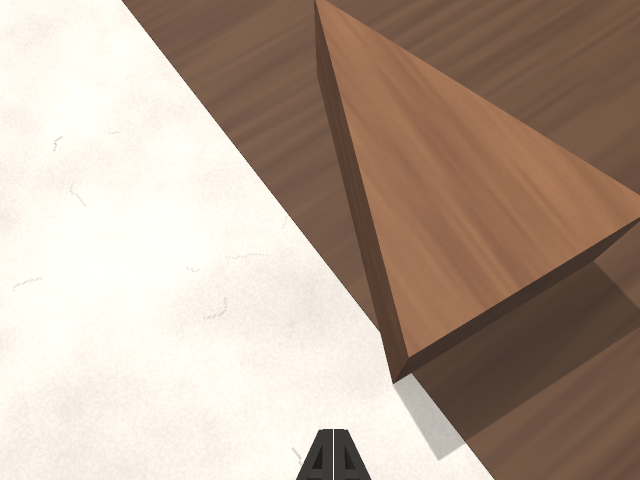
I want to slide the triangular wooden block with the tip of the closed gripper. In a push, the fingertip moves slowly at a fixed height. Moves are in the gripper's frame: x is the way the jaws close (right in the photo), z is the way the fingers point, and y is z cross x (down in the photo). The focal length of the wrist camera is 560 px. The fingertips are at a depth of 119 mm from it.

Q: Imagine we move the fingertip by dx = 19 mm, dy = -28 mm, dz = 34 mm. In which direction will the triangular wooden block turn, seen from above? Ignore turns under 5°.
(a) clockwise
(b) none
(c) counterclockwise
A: c
